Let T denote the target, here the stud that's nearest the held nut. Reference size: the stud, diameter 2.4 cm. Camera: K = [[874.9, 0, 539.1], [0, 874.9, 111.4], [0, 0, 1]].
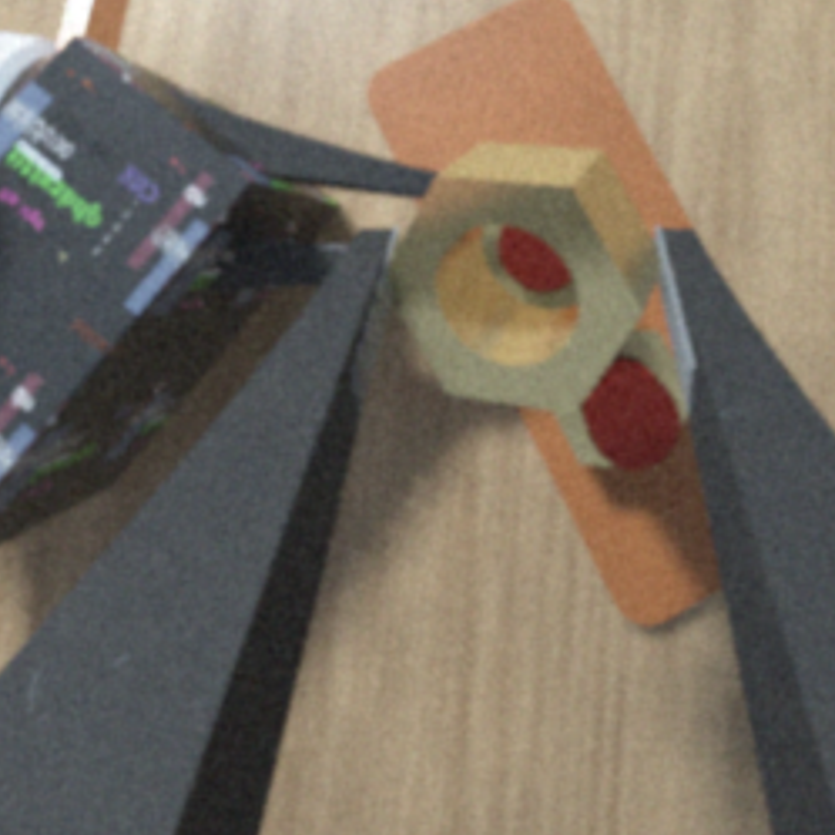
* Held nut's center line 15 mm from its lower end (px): [517, 282]
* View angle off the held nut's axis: 28°
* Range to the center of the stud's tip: 22.5 cm
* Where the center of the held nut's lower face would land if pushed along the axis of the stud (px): [542, 252]
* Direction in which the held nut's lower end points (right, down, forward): [0.30, -0.23, 0.92]
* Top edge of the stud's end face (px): [543, 203]
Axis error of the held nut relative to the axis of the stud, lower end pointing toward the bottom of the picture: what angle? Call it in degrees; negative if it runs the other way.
-23
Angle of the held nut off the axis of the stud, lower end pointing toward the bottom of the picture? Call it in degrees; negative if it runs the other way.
-23
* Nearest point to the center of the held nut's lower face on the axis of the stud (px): [545, 240]
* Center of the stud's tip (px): [543, 246]
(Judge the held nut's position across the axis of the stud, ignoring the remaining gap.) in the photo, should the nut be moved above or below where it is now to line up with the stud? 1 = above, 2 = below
1
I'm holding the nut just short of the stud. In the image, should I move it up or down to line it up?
up
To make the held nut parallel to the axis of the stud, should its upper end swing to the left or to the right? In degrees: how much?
Right, 18°
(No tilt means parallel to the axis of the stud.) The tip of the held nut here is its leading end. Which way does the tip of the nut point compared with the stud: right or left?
Right
